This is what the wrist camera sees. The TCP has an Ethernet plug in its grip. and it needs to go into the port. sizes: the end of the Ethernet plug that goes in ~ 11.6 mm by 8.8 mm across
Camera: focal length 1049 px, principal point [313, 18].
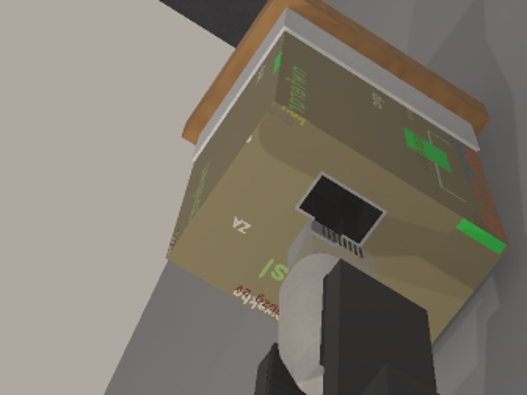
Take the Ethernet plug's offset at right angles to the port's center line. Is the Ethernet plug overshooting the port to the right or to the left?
left
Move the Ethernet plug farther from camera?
No
